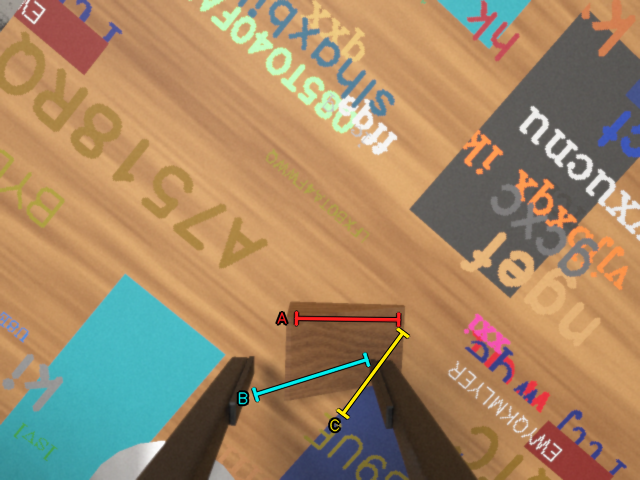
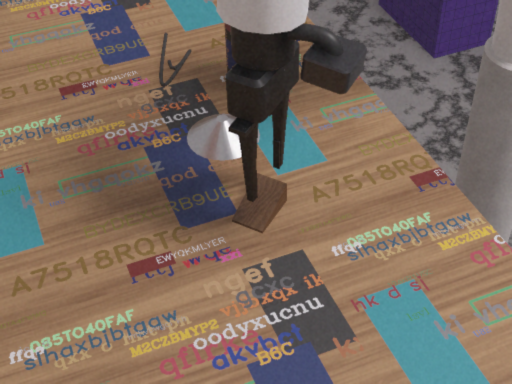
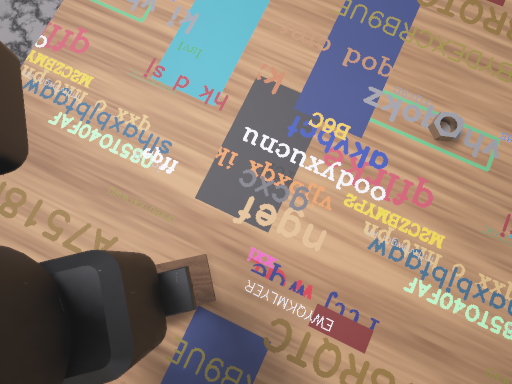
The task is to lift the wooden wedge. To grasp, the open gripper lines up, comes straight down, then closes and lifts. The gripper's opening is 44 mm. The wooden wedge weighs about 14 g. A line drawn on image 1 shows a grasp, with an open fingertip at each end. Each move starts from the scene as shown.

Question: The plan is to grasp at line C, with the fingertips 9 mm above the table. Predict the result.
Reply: It slips out of the fingers as they lift.

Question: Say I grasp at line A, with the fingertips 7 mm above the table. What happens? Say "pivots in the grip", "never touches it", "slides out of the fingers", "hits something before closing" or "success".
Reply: hits something before closing
